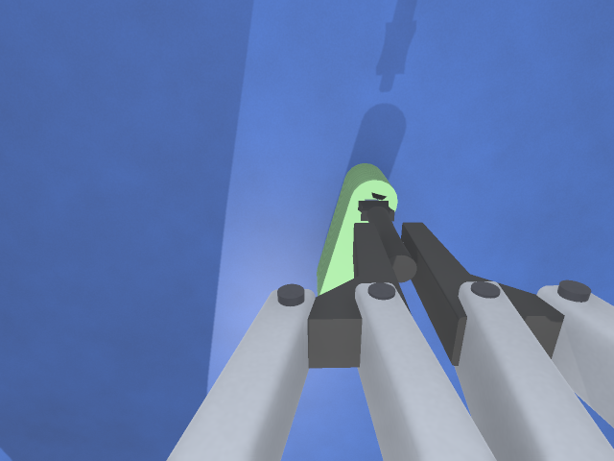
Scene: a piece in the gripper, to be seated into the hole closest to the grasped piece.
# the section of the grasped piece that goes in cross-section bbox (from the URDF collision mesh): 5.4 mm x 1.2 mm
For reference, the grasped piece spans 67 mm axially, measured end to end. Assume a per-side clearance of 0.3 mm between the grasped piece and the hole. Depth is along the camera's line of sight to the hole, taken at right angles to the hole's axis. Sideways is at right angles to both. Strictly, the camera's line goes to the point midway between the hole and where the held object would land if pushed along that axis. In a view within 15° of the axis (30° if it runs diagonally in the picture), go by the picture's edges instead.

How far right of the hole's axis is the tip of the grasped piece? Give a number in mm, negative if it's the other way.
-3.3
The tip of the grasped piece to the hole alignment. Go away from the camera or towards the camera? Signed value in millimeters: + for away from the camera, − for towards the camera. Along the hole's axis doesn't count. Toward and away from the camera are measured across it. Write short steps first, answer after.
Tip at (371, 200), hole at (378, 196)
Gap along the axis ≈ 11.4 mm
Pushed straight in, it lands at (367, 192)
Its miss has a component of 9.2 px towards the camera
Scale that way ≈ 2.22 px/mm
Offset = 9.2 / 2.22 = 4.1 mm
Final answer: 4.1
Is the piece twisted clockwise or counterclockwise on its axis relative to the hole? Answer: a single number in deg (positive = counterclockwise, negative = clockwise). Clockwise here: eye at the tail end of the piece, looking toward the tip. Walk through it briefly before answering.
Across its tip, its midline runs from (364, 200) to (377, 200)
Matched to the hole, that would run from (365, 198) to (377, 202)
So it's rolled about 16° counterclockwise
Final answer: 16
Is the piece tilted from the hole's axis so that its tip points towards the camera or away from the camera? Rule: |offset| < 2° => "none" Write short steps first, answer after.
Tip at (371, 200)
50 mm back along its center line: (389, 243)
If it were straight, that would be at (398, 258)
The difference has a component of 17.3 px towards the camera
At about 3.27 px/mm, that's 17.3 / 3.27 = 5.3 mm
Its tail end leans asin(5.3 / 50) = 6° that way, so its tip points away from the camera
Final answer: Away
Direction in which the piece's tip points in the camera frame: [0.04, -0.31, 0.95]
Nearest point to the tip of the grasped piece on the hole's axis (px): (383, 205)
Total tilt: 6°
